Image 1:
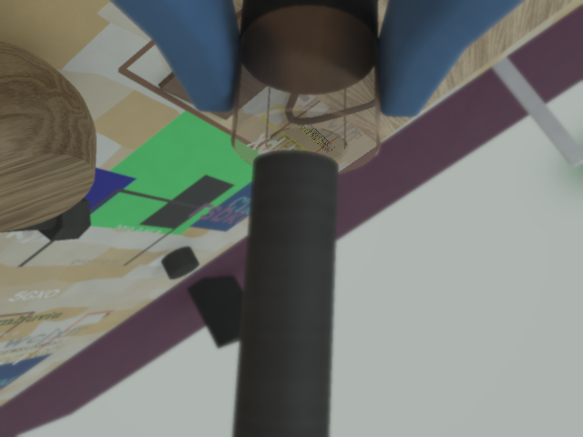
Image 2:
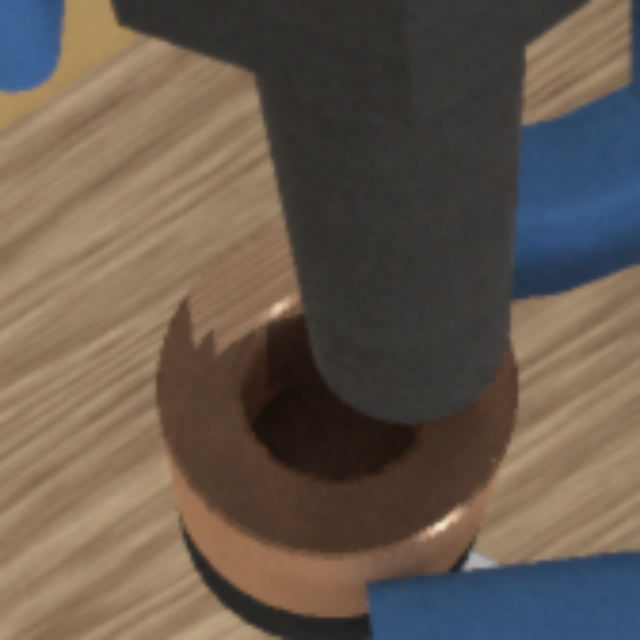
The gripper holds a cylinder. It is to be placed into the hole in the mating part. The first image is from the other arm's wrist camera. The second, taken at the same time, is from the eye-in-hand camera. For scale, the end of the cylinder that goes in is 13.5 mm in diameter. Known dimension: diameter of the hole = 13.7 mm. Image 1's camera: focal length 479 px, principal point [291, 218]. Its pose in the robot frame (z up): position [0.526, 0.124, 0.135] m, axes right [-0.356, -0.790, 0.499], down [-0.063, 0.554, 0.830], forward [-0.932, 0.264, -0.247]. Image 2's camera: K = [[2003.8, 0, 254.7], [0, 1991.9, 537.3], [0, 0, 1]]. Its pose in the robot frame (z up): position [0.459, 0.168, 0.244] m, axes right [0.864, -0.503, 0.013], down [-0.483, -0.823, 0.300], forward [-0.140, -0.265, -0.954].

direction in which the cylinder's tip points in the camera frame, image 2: [0.10, 0.26, 0.96]
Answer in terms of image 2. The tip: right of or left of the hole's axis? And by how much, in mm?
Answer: right, 4 mm
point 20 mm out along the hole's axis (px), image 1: [301, 262]
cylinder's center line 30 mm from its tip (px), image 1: [284, 363]
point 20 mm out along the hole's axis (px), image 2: [345, 275]
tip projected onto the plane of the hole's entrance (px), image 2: [404, 357]
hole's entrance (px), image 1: [305, 148]
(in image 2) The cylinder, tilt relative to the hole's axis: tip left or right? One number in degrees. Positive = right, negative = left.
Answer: 5
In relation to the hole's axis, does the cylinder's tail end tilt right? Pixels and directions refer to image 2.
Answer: no
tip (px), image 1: [295, 166]
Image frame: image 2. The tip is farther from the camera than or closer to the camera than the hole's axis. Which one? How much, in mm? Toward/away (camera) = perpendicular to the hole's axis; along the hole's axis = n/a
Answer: farther, 3 mm
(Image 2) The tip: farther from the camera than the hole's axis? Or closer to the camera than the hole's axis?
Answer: farther
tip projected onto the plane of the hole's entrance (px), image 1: [297, 134]
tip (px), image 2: [409, 329]
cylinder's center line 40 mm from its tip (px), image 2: [386, 33]
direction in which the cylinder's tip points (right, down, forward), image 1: [0.05, -0.97, 0.23]
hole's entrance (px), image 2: [337, 383]
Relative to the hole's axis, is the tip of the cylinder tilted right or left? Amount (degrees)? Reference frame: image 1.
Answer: right, 1°
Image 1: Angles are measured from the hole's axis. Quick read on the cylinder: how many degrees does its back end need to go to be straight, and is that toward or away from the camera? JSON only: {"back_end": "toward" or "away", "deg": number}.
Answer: {"back_end": "toward", "deg": 5}
